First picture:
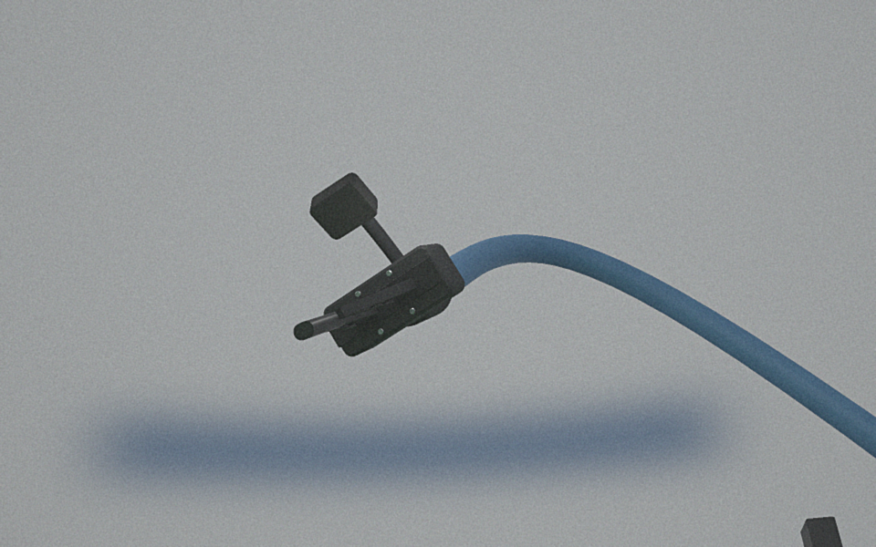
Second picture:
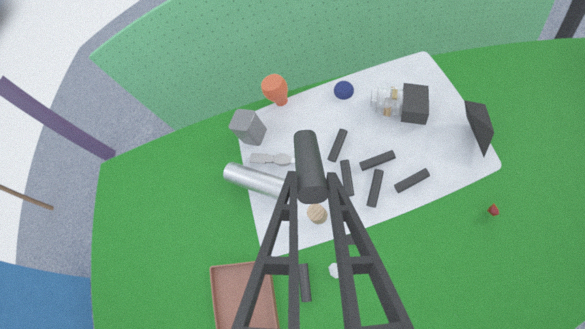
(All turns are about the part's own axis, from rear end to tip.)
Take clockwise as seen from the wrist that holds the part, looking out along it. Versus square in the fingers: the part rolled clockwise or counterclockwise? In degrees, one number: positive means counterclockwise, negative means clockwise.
7
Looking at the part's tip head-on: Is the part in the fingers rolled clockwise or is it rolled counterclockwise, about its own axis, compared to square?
clockwise
